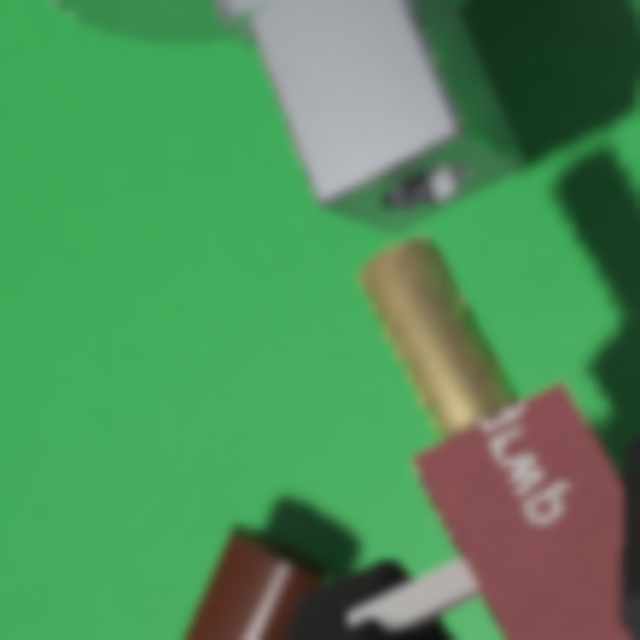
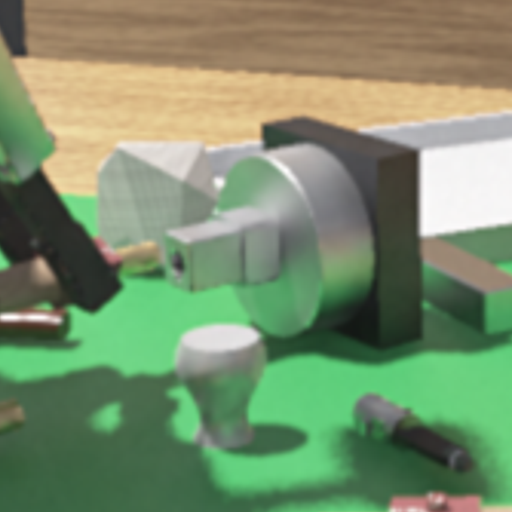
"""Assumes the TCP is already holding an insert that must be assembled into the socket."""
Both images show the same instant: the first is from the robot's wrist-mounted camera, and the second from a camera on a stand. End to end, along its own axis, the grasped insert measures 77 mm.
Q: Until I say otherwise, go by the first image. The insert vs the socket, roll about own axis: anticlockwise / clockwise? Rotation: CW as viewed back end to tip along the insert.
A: Clockwise
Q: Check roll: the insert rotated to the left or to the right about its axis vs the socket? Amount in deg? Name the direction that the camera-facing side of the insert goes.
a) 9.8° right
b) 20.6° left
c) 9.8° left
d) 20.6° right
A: d
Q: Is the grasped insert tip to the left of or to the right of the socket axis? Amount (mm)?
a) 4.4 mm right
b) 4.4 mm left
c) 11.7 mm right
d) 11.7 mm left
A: b
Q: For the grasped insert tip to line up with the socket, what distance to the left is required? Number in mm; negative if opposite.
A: -4.4
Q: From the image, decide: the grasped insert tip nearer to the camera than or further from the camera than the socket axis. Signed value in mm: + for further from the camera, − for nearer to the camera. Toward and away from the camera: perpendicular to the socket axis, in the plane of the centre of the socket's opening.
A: -1.8
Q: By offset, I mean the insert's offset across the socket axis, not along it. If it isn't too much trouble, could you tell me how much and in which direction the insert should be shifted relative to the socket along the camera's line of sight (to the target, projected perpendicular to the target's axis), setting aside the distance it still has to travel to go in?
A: 1.8 mm away from the camera
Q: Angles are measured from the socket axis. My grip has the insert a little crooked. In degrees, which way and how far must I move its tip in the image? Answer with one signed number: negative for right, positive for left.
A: -4.9°
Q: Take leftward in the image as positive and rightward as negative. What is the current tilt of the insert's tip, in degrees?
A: 4.9°
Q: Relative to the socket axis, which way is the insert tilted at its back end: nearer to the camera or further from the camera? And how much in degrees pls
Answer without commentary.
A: 2.1° nearer
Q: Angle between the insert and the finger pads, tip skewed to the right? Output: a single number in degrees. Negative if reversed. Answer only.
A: -5.0
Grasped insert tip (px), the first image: (395, 259)
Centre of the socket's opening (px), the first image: (426, 188)
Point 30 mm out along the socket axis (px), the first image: (572, 528)
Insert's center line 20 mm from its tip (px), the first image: (512, 479)
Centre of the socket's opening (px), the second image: (177, 263)
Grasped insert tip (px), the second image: (154, 253)
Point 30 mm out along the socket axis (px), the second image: (83, 284)
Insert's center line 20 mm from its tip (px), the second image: (95, 268)
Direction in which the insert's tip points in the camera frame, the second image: [0.67, -0.17, 0.72]
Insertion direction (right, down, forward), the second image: [0.74, -0.16, 0.66]
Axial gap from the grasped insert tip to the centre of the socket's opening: 5.1 mm
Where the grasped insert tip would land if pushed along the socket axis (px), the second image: (169, 250)
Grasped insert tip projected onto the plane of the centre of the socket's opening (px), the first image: (372, 202)
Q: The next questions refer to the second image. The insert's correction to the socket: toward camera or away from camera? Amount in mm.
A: Toward camera, 2.5 mm.
